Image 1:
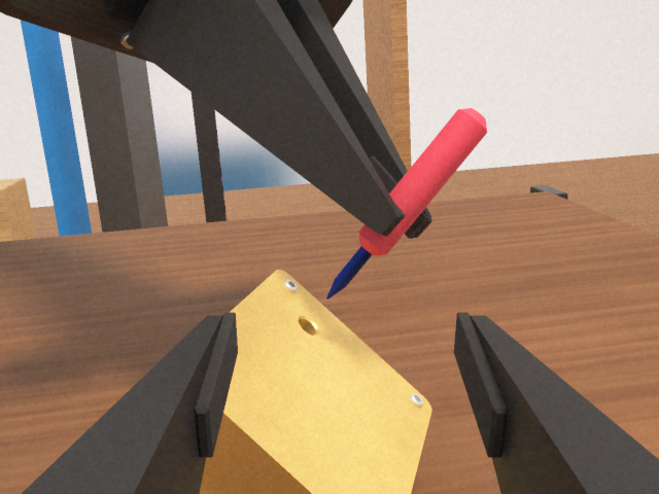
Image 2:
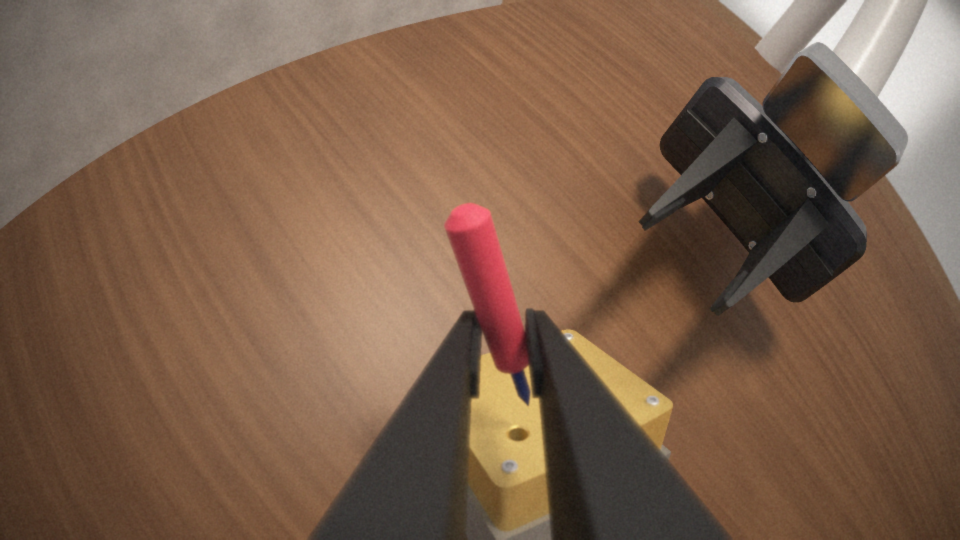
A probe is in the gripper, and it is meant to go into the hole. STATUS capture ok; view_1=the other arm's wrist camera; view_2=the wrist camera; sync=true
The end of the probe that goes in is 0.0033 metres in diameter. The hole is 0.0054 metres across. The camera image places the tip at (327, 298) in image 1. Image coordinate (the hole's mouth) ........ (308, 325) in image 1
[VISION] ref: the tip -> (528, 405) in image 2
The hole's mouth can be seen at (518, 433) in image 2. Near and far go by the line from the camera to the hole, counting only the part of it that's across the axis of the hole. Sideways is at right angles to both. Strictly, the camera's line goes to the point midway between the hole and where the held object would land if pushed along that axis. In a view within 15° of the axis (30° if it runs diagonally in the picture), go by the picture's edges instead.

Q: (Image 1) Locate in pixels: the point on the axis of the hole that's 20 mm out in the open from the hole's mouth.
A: (359, 270)
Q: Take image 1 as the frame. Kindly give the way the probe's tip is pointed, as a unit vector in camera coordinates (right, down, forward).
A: [-0.63, 0.77, 0.11]
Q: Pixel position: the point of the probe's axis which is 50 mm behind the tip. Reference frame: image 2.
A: (471, 233)
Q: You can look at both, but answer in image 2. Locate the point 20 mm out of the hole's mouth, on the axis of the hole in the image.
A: (518, 373)
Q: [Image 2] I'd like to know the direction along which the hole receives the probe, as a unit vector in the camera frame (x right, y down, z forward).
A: [0.02, 0.93, 0.37]
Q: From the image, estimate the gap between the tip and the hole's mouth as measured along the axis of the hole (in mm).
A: 9.9 mm
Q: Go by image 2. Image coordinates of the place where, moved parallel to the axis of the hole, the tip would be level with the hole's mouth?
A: (527, 433)
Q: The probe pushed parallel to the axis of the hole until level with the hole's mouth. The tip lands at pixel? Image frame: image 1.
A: (302, 325)
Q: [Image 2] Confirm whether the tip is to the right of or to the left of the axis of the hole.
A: right
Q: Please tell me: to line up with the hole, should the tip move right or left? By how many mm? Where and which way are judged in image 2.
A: left, 2.4 mm
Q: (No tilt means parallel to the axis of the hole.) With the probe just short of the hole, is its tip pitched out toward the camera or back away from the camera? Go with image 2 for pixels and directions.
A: Back away from the camera
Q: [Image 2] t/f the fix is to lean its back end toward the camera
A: false
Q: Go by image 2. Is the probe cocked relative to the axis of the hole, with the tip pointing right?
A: yes
